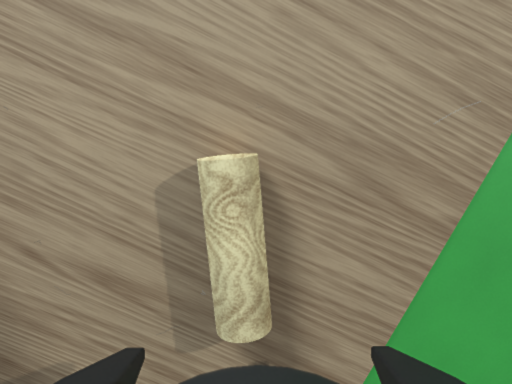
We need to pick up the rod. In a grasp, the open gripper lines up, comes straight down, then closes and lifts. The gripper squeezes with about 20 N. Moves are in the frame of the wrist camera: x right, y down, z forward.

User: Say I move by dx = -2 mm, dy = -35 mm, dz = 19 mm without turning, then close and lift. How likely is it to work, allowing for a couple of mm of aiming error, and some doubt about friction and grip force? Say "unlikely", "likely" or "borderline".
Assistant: likely

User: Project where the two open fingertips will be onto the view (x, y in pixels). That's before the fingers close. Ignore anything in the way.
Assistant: (153, 252) and (351, 251)

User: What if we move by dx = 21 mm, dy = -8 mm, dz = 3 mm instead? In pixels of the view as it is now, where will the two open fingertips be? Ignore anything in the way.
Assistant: (200, 330) and (422, 329)

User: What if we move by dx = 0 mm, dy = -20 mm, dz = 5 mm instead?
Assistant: (148, 297) and (366, 296)

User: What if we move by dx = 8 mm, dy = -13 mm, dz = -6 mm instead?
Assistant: (161, 325) and (398, 324)

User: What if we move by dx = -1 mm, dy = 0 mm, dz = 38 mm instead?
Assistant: (167, 317) and (344, 317)

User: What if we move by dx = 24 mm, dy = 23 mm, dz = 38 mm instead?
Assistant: (217, 366) and (395, 365)

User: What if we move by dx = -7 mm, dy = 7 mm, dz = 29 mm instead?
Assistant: (148, 339) and (334, 338)

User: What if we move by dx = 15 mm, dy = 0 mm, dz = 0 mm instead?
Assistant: (183, 352) and (409, 351)
